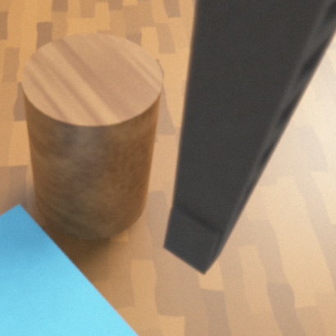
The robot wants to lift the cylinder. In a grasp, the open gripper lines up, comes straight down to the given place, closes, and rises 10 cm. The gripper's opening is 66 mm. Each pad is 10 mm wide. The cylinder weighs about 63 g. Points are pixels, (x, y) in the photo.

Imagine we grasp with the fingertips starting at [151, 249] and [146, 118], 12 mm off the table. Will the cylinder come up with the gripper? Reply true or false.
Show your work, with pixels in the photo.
Way in: clear.
The fingers overlap it by 51 mm from their tips.
They meet a corner or a slope.
That's too steep for friction to hold.
Answer: false
